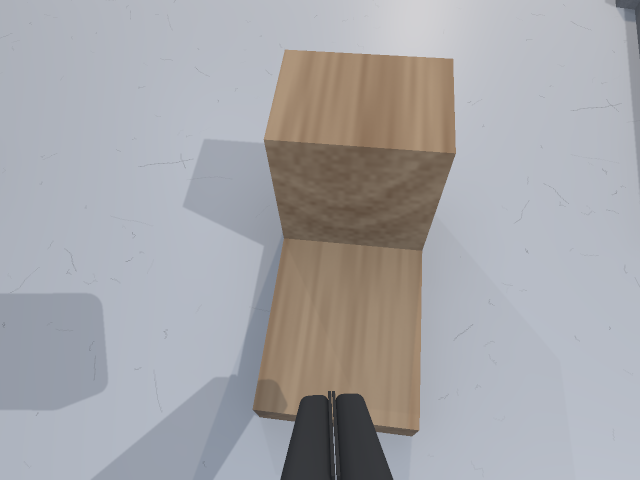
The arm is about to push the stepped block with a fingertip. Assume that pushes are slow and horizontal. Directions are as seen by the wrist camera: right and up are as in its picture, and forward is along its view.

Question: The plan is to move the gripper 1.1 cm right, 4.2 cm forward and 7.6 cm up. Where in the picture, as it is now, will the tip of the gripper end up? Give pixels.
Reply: (361, 135)

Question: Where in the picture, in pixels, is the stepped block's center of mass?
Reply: (354, 215)

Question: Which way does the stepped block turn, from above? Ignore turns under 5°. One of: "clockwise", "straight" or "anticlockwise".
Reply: straight
